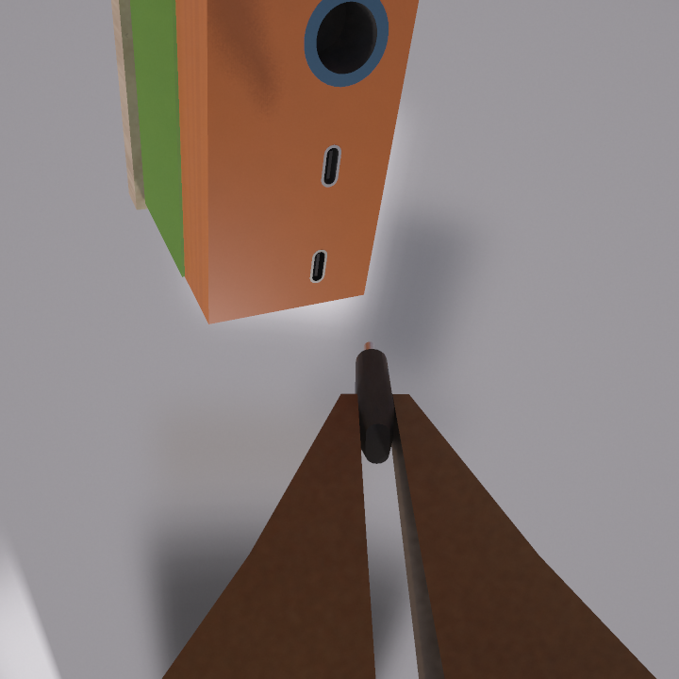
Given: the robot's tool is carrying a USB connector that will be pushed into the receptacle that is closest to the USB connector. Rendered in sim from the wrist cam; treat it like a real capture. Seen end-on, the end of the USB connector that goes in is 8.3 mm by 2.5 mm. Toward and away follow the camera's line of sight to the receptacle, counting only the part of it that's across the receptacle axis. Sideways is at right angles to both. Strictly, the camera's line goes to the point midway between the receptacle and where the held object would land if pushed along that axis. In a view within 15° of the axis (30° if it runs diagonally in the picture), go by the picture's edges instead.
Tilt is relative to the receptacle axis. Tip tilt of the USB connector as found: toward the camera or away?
As found, the tip is tilted 29.3° away from the camera.
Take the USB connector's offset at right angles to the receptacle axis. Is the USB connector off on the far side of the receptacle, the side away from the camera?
No
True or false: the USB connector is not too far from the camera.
True
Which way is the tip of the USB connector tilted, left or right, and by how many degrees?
Right, 12.7 degrees
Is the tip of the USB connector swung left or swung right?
It's swung right.
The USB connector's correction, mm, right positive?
3 mm
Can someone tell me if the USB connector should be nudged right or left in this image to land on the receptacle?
It should be nudged right.
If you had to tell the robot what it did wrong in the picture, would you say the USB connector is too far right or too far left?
I'd say it's too far left.
